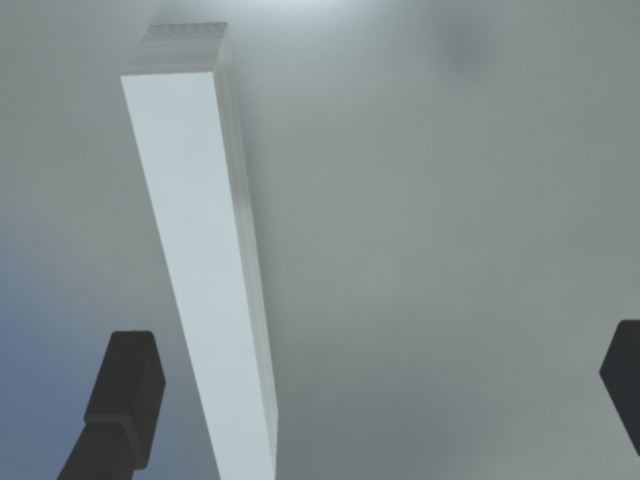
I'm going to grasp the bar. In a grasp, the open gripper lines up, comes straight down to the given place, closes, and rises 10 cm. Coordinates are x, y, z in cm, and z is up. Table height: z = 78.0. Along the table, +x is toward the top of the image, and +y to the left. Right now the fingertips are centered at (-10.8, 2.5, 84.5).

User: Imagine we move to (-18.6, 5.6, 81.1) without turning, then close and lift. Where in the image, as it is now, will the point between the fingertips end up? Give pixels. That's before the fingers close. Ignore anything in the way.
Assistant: (253, 444)

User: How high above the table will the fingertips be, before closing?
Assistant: 3.1 cm

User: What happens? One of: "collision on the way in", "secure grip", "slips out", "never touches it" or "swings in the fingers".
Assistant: never touches it
